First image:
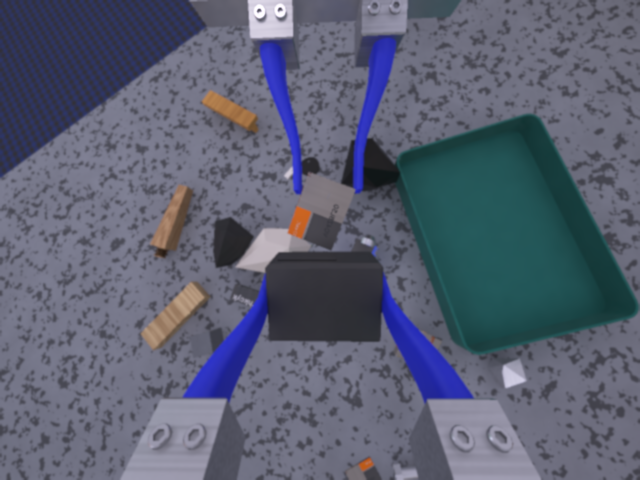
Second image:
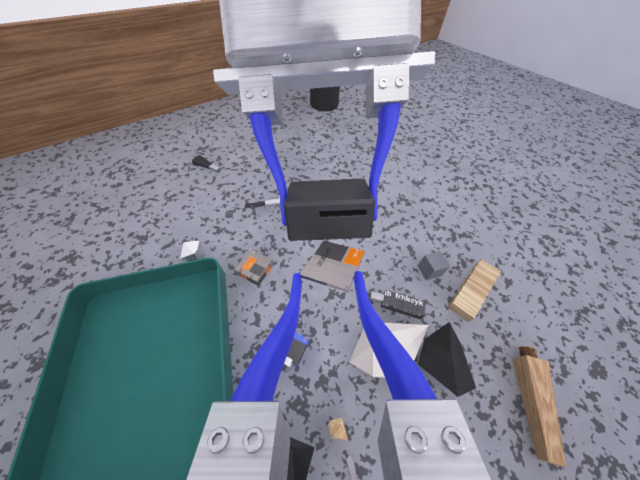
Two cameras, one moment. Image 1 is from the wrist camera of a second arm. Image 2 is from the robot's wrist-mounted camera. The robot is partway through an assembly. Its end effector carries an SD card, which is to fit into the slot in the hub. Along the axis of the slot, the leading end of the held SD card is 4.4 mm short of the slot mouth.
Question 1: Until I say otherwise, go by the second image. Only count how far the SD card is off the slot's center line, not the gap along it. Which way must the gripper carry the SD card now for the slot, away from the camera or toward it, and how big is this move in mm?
Toward the camera, 18.6 mm.

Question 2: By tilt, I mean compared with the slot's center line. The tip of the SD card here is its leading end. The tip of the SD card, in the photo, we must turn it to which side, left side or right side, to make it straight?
left

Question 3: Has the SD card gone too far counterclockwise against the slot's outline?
No

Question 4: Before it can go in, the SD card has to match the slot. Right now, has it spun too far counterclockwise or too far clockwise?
clockwise

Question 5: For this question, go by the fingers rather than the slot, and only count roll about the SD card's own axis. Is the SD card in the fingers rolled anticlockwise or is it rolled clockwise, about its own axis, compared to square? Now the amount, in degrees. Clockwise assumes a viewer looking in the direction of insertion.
6 degrees clockwise
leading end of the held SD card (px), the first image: (309, 241)
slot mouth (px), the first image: (306, 259)
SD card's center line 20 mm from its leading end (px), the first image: (323, 204)
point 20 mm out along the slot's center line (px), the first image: (305, 213)
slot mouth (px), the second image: (343, 213)
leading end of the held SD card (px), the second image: (343, 246)
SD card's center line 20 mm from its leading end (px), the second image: (331, 268)
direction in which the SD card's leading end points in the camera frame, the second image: [0.38, -0.52, 0.77]
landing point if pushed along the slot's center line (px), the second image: (342, 242)
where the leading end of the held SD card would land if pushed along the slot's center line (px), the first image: (309, 250)

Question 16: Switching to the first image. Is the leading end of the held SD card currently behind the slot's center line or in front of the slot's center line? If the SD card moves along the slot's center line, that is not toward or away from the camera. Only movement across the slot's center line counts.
behind

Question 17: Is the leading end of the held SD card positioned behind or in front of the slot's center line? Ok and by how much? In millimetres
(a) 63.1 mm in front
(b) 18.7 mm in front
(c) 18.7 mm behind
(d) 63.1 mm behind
c
